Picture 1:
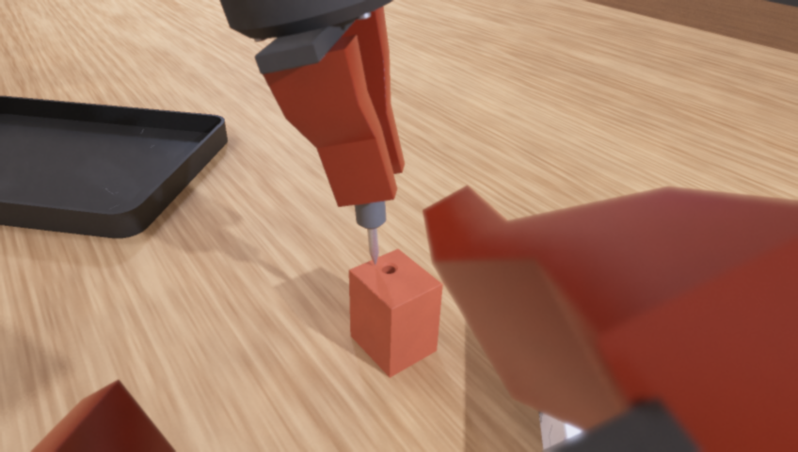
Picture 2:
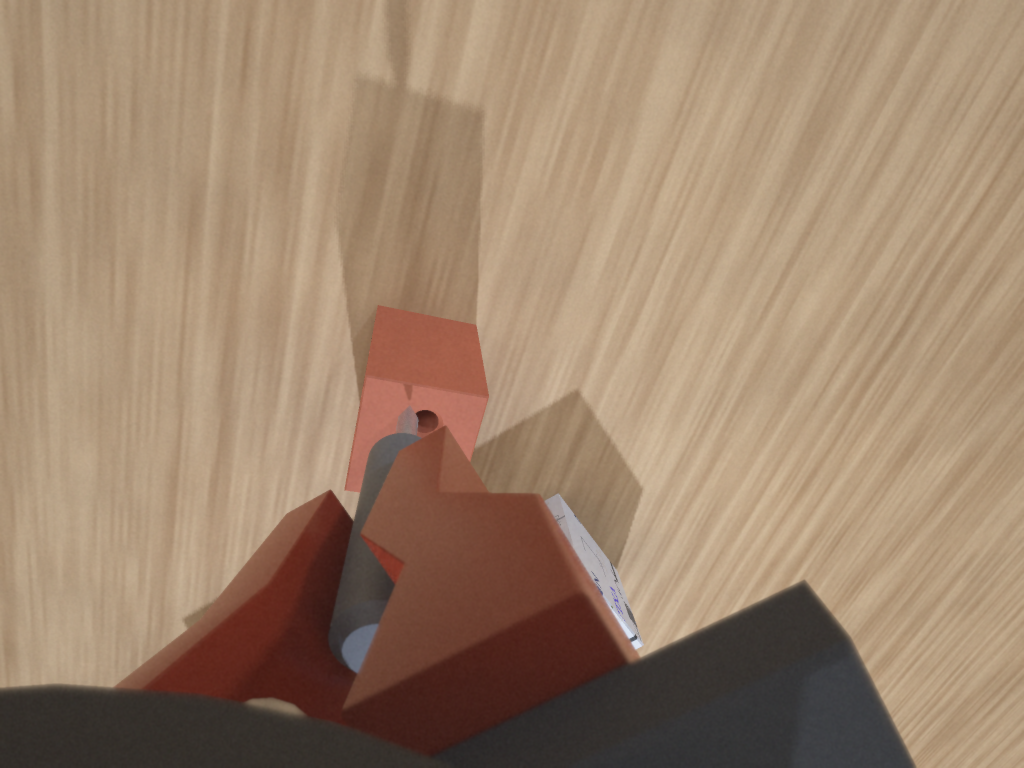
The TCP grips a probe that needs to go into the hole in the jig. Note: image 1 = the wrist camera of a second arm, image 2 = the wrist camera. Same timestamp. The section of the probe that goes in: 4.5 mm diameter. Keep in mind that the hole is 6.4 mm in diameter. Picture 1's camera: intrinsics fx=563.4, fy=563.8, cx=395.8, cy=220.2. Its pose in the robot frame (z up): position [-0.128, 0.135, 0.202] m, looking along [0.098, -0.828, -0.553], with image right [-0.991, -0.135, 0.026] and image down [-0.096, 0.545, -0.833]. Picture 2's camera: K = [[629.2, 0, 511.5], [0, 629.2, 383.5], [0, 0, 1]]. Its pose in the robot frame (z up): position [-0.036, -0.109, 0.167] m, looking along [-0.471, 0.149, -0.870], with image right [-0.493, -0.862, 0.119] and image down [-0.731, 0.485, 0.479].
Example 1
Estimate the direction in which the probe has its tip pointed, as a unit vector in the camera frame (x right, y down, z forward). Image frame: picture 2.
[-0.09, -0.41, 0.91]
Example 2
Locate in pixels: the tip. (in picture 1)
(375, 264)
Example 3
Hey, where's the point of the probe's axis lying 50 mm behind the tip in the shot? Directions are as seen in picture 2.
(391, 551)
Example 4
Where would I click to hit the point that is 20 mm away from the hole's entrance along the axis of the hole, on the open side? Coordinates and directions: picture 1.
(389, 231)
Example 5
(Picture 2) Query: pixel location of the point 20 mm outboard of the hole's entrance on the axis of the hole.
(424, 476)
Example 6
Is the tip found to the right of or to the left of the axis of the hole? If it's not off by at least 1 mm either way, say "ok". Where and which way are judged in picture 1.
Left
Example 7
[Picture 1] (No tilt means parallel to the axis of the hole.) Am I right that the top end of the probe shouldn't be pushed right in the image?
No
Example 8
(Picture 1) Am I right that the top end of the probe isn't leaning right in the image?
Yes
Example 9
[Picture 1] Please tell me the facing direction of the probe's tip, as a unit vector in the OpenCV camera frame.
[0.05, 0.85, 0.53]
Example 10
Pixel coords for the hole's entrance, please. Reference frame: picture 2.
(425, 423)
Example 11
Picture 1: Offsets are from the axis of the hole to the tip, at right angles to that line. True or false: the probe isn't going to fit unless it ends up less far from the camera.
True
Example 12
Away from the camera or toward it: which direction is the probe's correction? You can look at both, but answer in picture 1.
Toward the camera.
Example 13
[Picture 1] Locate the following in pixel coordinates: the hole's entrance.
(388, 268)
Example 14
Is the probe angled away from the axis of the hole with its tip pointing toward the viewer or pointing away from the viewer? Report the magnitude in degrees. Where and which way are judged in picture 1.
Toward, 1.5°
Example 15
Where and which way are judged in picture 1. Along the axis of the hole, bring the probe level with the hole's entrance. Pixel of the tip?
(375, 266)
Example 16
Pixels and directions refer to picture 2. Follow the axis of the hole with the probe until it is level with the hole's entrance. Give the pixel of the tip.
(409, 404)
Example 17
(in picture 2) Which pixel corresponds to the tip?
(409, 406)
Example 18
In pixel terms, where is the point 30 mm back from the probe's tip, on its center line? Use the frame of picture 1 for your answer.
(370, 208)
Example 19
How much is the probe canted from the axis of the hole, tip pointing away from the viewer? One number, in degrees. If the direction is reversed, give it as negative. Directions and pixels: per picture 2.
4.2
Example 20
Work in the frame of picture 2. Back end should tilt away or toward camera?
away
